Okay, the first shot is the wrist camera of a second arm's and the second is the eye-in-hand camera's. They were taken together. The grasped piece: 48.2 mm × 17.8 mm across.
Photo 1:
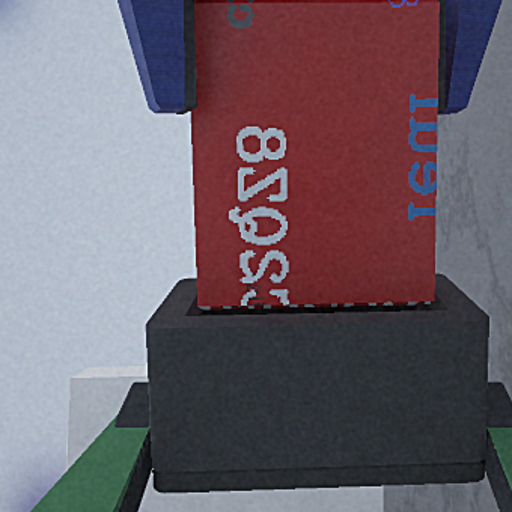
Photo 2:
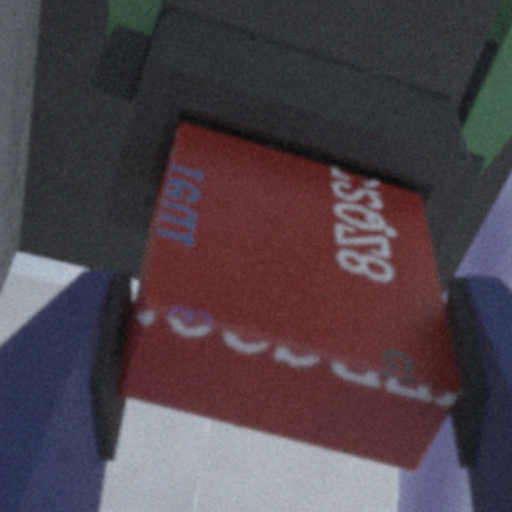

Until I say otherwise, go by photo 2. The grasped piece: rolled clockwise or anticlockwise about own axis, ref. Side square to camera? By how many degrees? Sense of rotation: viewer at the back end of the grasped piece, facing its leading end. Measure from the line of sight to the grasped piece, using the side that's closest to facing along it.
19 degrees clockwise
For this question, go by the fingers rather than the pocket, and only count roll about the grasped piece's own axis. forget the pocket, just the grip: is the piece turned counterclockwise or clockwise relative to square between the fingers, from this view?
clockwise
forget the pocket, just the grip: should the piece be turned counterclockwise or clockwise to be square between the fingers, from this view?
counterclockwise
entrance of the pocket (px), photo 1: [315, 296]
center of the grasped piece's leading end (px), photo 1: [315, 295]
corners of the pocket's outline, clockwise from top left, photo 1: [209, 287], [416, 282], [437, 307], [196, 312]
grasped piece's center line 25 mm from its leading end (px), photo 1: [314, 181]
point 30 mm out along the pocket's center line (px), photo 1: [314, 159]
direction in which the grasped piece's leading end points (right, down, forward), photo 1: [0.01, 0.99, 0.12]
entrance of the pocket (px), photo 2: [287, 194]
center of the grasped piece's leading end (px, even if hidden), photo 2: [287, 195]
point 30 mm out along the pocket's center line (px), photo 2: [287, 278]
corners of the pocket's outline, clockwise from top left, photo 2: [179, 115], [421, 190], [385, 266], [154, 198]
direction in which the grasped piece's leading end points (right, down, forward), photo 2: [0.02, -0.56, 0.83]
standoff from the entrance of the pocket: 0 mm
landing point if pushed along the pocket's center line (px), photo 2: [287, 195]
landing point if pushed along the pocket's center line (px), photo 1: [315, 296]
